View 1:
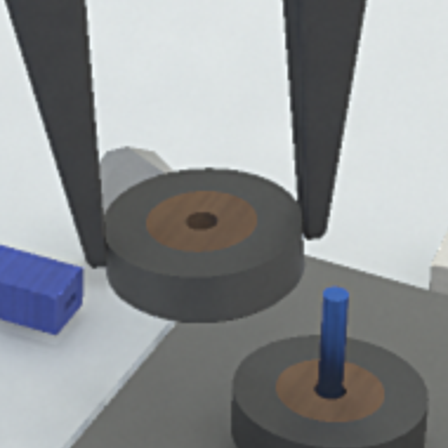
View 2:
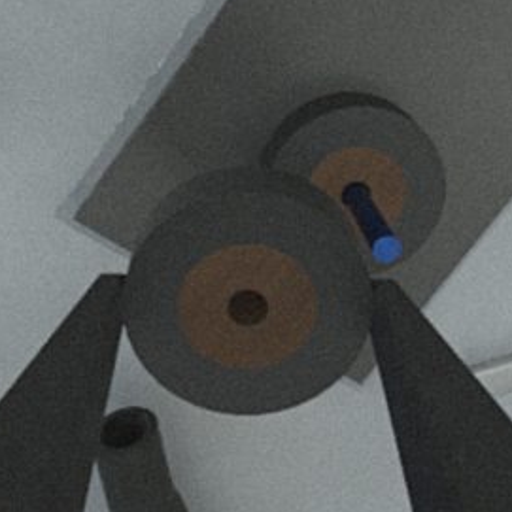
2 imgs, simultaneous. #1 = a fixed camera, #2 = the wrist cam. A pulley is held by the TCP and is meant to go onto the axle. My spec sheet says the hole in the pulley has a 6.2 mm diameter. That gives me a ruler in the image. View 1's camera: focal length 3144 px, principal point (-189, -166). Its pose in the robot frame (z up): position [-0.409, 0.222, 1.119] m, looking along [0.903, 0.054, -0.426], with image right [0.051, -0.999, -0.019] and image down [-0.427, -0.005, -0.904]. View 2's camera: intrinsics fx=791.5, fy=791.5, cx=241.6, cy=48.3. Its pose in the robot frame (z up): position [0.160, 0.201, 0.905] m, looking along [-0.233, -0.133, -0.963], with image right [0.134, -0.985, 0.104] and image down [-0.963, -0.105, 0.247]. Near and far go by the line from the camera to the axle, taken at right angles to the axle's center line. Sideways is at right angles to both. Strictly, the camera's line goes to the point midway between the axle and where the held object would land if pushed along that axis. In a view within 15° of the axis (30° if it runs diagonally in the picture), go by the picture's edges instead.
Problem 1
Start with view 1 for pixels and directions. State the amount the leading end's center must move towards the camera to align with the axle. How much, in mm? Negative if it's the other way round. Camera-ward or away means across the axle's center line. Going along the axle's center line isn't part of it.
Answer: -5
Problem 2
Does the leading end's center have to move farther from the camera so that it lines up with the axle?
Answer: yes
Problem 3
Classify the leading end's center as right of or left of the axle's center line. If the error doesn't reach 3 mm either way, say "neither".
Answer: left
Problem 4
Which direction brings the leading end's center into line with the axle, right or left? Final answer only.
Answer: right
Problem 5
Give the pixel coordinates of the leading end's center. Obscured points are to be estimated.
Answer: (205, 268)
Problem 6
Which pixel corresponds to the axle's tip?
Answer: (336, 294)
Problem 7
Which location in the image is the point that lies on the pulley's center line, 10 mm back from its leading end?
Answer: (201, 224)
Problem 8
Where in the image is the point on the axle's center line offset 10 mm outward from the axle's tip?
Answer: (338, 249)
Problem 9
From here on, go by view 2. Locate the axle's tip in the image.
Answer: (386, 249)
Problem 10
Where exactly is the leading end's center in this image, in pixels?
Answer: (246, 271)
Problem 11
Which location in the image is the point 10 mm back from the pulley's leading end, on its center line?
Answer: (247, 305)
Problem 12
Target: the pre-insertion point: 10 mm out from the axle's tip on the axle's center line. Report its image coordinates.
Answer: (403, 279)
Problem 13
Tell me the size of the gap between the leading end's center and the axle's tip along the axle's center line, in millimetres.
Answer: 7
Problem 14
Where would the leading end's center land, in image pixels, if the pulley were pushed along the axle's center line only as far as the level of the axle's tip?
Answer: (242, 250)
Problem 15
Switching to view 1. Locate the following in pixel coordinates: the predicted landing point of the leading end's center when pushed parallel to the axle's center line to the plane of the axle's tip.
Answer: (204, 298)
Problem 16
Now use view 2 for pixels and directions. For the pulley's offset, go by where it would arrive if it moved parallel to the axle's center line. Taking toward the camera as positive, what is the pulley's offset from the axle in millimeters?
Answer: 10 mm
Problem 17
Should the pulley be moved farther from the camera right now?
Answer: Yes
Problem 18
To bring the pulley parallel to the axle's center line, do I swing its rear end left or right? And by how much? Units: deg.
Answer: 5° right
